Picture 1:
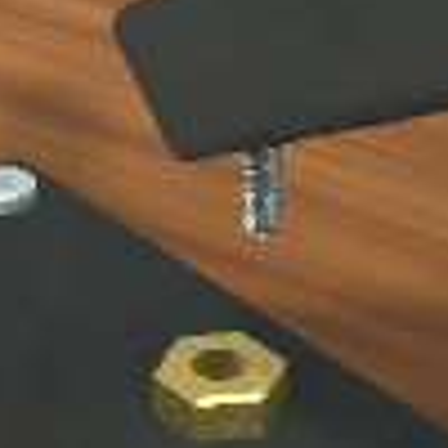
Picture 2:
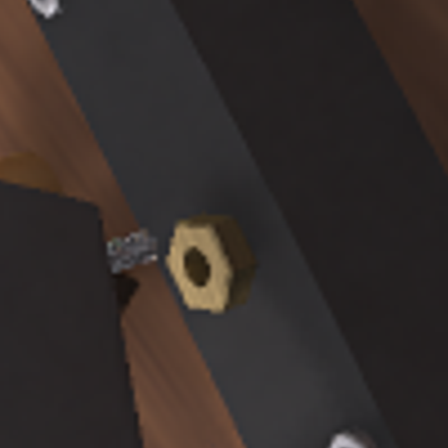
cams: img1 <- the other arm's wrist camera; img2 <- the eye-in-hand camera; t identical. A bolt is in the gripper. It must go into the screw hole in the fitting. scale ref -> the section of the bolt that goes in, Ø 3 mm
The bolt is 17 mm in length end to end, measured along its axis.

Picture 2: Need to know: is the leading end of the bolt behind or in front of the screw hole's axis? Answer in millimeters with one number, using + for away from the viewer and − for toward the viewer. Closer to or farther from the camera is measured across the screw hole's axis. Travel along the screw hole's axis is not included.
-5.4
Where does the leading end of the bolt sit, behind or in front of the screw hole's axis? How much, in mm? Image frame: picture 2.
In front, 5.4 mm
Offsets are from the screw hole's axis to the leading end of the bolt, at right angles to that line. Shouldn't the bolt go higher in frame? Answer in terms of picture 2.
No
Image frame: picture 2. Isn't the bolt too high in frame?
Yes
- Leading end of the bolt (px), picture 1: (262, 225)
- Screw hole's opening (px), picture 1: (219, 364)
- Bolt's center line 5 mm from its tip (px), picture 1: (262, 169)
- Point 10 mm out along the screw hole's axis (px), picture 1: (219, 252)
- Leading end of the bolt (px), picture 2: (147, 245)
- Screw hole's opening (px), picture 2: (196, 267)
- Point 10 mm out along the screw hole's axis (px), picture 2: (119, 292)
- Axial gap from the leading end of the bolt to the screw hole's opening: 9.0 mm
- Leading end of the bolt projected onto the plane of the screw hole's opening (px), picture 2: (217, 223)
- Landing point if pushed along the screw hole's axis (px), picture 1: (261, 324)
